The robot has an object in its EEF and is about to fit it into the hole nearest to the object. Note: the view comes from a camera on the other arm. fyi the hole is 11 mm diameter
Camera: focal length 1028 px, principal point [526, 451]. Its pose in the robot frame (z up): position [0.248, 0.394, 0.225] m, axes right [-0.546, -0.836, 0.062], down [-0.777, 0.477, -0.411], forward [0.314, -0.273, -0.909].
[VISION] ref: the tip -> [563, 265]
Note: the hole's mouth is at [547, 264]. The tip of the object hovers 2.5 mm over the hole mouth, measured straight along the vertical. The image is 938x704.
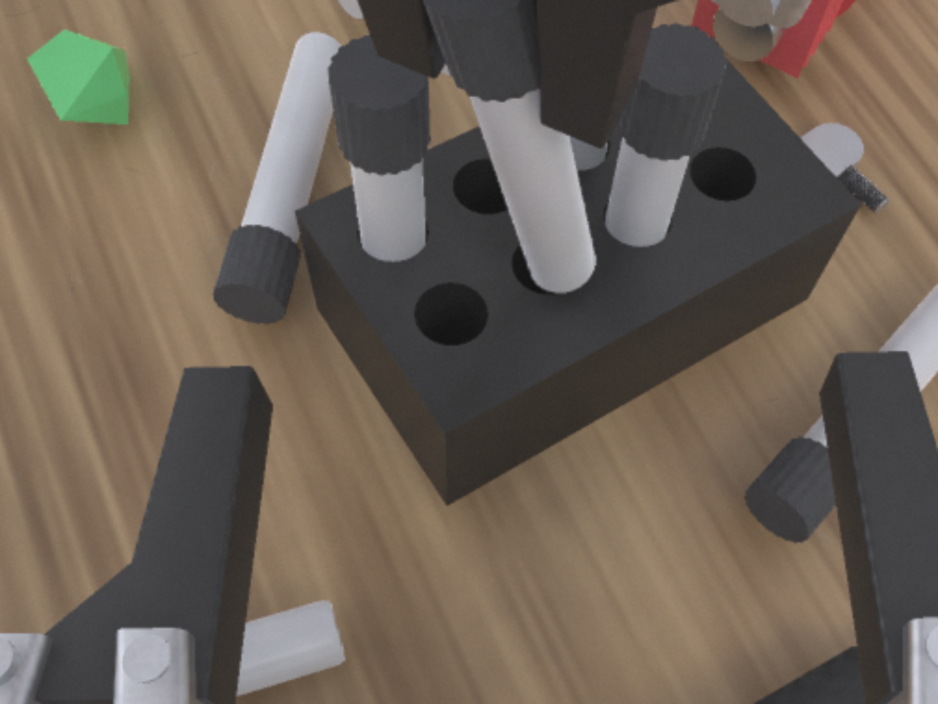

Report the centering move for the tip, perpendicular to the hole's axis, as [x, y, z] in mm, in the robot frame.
[2.7, 0.8, 0.0]
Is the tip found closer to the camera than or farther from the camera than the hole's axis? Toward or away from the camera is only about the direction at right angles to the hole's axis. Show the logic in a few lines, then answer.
Tip at [563, 265], hole at [547, 264]
Gap along the axis ≈ 2.5 mm
Pushed straight in, it lands at [561, 275]
Its miss has a component of 8.5 px closer to the camera
Scale that way ≈ 5.45 px/mm
Offset = 8.5 / 5.45 = 1.6 mm
=> closer
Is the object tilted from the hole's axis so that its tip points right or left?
right
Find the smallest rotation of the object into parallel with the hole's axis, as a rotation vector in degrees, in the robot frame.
[14, -3, 0]
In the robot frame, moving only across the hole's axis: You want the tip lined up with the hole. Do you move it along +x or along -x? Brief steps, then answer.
Move right ≈ -2.4 mm, along [-0.66, -0.75, 0.00]
Move farther from the camera ≈ 1.6 mm, along [0.75, -0.66, 0.00]
x: -2.4 × -0.66 + 1.6 × 0.75 = 2.8 mm
=> +x
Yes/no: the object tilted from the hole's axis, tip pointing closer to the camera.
no
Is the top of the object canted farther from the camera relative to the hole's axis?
no
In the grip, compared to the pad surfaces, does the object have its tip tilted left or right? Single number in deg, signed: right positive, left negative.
9
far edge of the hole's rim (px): [551, 235]
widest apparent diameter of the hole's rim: 71 px
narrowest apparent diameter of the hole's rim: 59 px
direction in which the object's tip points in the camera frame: [0.17, 0.32, 0.93]
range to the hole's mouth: 16.0 cm
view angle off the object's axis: 30 degrees
